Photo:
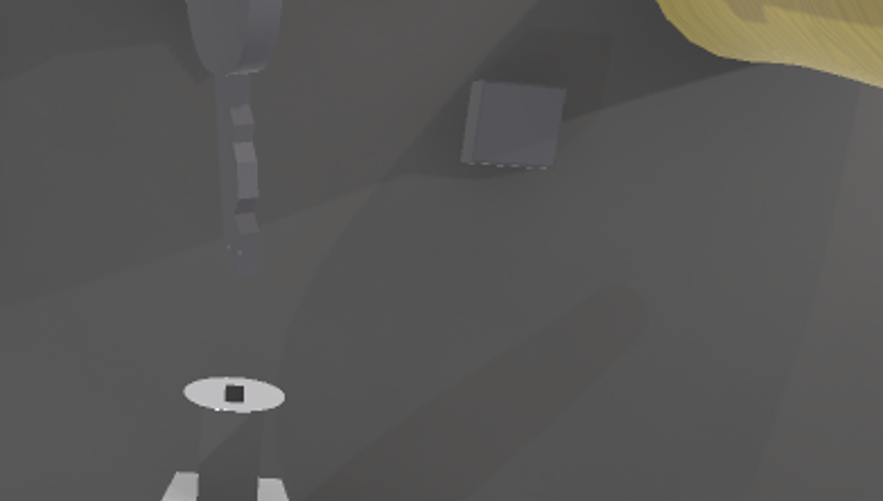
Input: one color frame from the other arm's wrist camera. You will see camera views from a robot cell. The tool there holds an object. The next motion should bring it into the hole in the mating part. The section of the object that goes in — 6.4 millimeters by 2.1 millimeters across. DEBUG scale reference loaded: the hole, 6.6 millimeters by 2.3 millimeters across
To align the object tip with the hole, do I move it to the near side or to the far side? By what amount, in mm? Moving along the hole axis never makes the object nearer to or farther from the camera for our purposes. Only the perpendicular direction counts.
far side, 10.2 mm
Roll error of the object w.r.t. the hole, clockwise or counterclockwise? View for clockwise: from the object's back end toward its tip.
counterclockwise
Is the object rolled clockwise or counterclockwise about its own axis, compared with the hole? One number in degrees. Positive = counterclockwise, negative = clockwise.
19
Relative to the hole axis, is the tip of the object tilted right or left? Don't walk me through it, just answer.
right
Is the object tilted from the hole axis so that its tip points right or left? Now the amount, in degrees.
right, 7°
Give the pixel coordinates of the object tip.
x=243, y=273
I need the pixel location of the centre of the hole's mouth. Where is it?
x=234, y=393
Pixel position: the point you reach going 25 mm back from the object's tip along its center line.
x=231, y=23
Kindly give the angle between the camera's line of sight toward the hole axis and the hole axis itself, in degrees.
71°
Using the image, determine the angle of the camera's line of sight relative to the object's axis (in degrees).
77°
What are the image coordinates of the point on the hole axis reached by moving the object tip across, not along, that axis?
x=244, y=253
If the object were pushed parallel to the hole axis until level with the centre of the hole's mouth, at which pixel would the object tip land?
x=232, y=423
